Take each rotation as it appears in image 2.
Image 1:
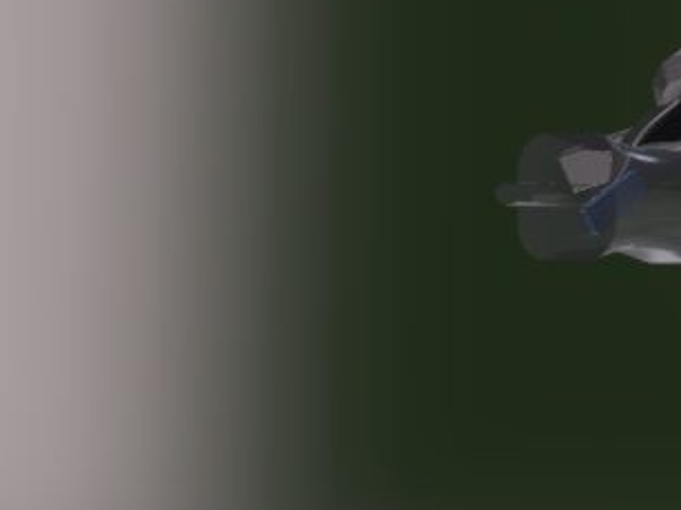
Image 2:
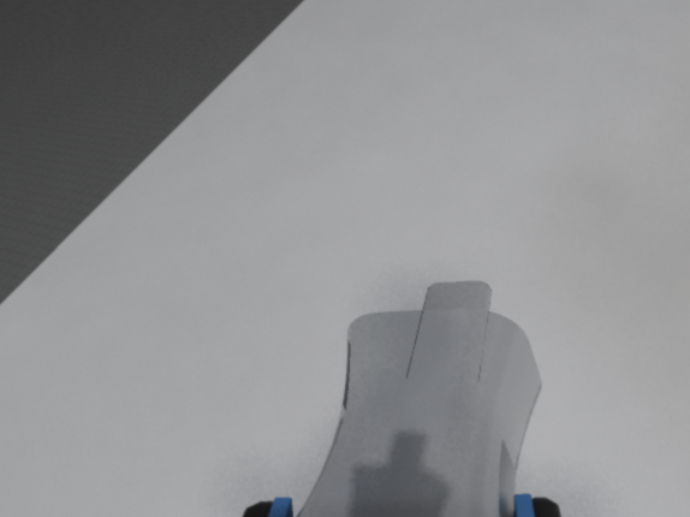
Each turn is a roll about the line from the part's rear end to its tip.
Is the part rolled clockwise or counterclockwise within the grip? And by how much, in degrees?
counterclockwise, 15°

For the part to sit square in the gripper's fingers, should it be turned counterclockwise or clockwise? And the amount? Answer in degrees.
clockwise, 15°
